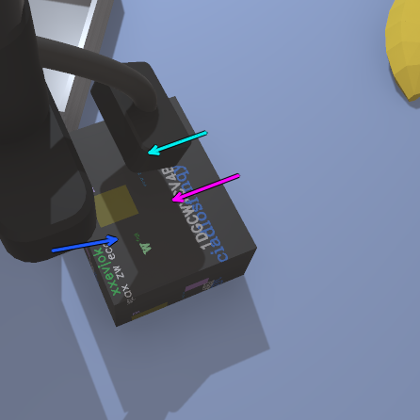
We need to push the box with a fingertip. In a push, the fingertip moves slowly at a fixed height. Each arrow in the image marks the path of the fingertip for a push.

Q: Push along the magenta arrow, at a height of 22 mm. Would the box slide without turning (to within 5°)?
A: Yes.
